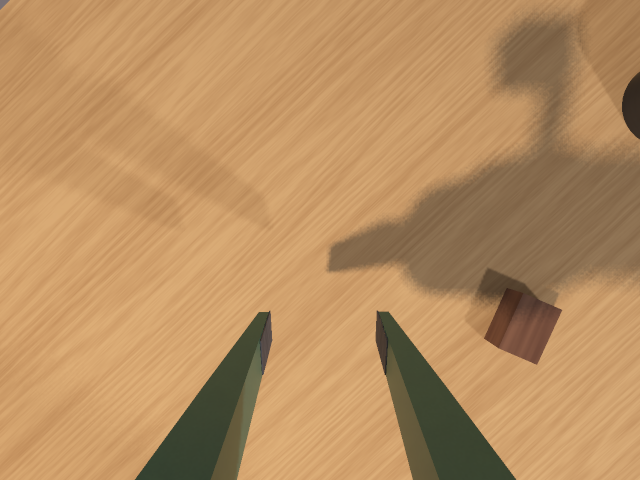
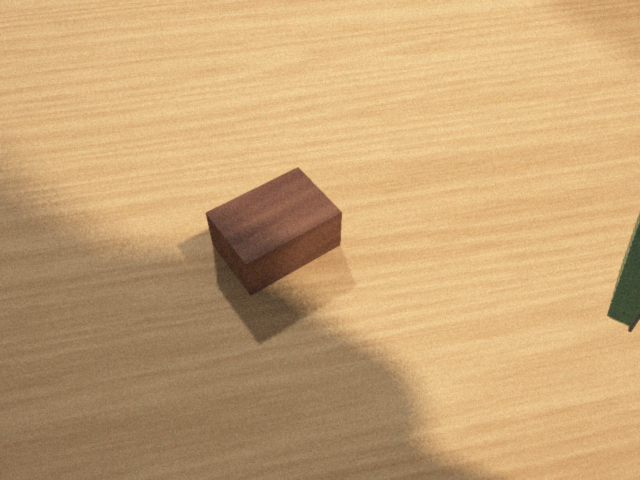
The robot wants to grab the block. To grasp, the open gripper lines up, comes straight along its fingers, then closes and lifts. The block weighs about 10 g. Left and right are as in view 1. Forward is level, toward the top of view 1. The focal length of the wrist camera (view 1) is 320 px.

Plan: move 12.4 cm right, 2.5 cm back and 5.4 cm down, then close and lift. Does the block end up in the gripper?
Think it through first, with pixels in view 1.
Open fingertips: [482, 340] and [560, 340]
Their height above the table: 1.2 cm
Way in: clear.
The fingers overlap it by 0.8 cm from their tips.
Width at the pads: 3.1 cm
Once gripped, the pads press on it about 5° from head-on.
Weight: about 10 g
Center of mass: [521, 324]
The pads can hold that.
Answer: Yes.

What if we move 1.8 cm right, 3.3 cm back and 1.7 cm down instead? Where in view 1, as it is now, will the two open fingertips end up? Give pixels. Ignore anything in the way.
[312, 379] and [405, 379]

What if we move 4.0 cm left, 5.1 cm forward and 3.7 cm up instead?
[136, 208] and [277, 207]

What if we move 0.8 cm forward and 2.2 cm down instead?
[278, 298] and [369, 297]

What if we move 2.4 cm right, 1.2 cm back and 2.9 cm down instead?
[323, 332] and [411, 332]
